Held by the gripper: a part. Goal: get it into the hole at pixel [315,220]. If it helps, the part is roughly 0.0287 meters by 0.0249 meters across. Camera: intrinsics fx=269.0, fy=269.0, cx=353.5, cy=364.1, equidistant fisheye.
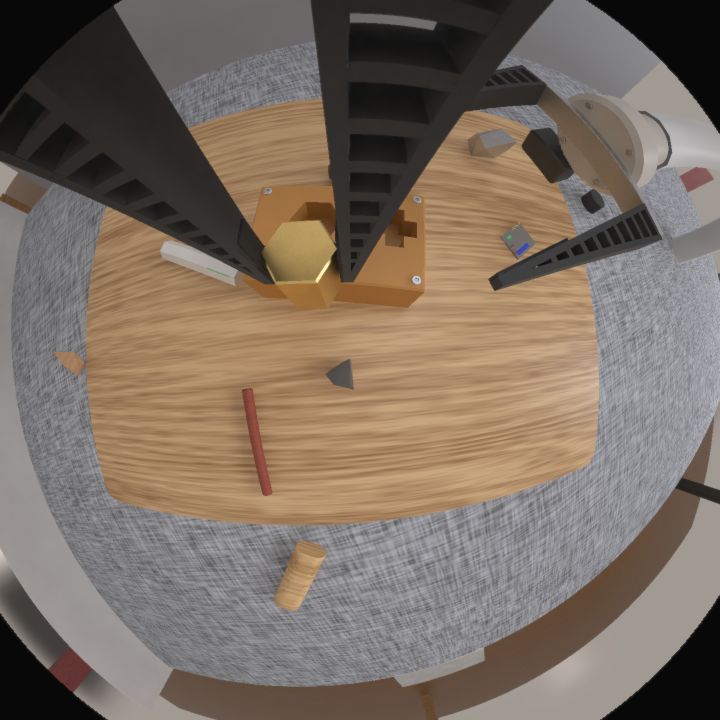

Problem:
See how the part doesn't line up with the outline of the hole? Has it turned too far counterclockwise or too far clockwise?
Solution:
counterclockwise
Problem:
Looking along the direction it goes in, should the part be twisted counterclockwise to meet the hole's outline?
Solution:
No.
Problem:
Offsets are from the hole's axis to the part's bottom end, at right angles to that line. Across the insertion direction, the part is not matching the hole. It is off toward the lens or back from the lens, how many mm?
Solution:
Toward the lens, 42 mm.
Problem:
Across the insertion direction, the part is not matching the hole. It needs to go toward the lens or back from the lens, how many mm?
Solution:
Back from the lens, 42 mm.
